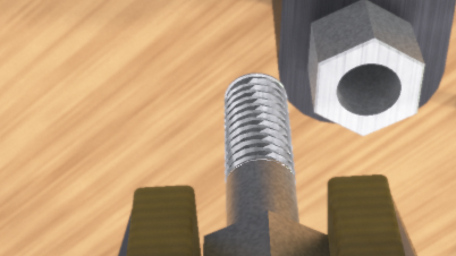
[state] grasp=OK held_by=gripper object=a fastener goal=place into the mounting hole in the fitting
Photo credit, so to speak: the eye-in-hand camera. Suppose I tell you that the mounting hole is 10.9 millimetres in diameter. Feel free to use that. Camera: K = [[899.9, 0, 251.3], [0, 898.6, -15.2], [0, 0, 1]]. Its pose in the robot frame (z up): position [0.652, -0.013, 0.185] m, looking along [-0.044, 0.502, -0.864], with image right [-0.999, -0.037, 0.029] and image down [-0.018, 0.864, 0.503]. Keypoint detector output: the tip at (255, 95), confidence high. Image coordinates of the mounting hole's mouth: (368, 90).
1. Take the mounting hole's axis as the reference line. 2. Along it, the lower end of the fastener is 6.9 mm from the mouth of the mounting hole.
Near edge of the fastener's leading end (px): (250, 72)
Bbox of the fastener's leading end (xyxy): [225, 71, 285, 118]
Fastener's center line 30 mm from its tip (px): (264, 246)
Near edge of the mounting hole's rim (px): (366, 63)
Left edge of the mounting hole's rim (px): (336, 94)
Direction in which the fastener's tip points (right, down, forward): [-0.03, -0.54, 0.84]
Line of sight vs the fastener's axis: 40°
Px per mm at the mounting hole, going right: 6.0
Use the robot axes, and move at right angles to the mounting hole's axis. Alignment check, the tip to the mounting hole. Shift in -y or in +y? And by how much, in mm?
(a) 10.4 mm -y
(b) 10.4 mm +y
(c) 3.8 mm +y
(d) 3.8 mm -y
c
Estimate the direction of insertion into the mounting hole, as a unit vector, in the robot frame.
[0.00, 0.00, -1.00]
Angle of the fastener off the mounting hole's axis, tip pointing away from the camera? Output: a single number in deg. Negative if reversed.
-3
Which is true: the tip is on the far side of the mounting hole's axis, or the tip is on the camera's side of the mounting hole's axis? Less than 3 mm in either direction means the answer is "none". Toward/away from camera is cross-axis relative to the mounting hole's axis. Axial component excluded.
Camera's side
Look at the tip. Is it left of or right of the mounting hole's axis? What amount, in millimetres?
Left, 18.2 mm
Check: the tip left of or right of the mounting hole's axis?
Left
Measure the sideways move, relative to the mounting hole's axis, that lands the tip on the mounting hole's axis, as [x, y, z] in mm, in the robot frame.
[-19.3, 3.8, 0.0]
